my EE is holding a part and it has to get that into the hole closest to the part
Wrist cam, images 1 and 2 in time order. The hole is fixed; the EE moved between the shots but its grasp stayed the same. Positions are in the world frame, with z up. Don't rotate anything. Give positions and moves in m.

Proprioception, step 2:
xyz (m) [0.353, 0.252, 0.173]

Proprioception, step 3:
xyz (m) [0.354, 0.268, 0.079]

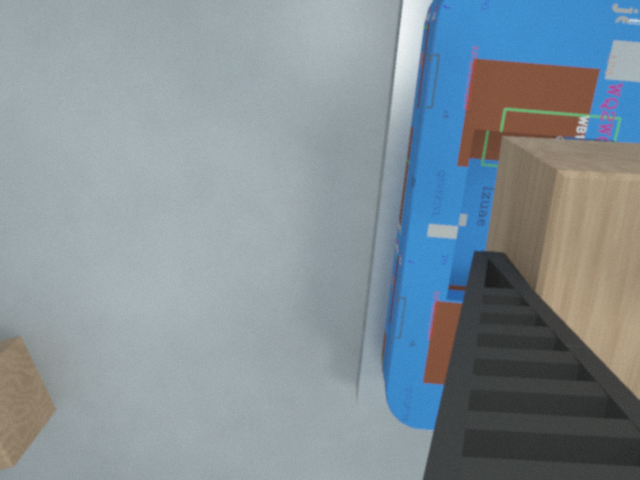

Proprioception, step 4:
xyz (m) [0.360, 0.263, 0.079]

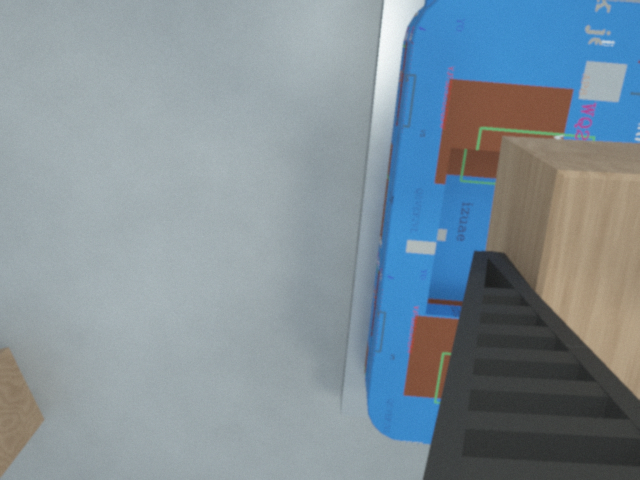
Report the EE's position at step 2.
[0.353, 0.252, 0.173]
